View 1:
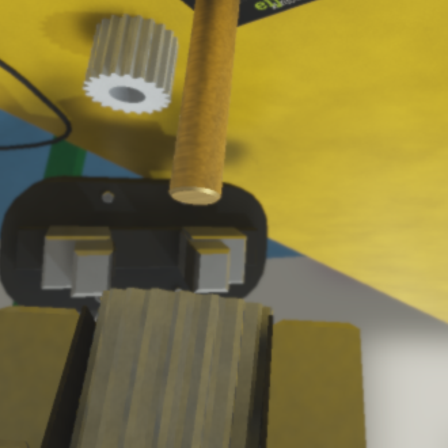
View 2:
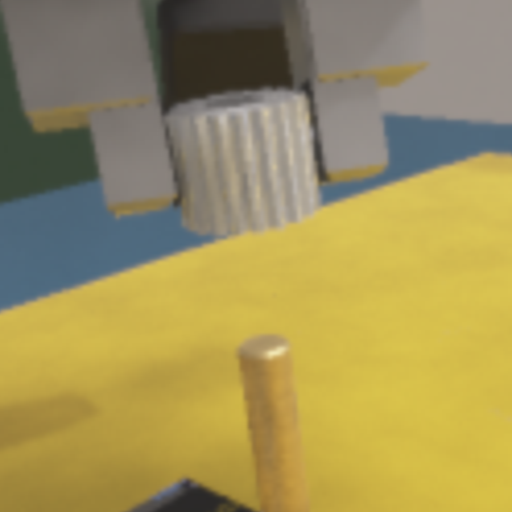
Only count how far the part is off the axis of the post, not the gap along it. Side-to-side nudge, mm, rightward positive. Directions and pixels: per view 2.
-1.4 mm
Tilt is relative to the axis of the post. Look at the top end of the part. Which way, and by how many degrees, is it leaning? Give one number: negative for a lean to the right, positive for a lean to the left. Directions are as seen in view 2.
+2.1°
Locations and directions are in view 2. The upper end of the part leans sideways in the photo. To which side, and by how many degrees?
Left, 2.1°
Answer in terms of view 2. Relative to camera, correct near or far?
Near
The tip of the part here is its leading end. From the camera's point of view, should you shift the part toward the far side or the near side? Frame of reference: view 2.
The near side
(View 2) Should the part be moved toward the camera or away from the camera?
toward the camera
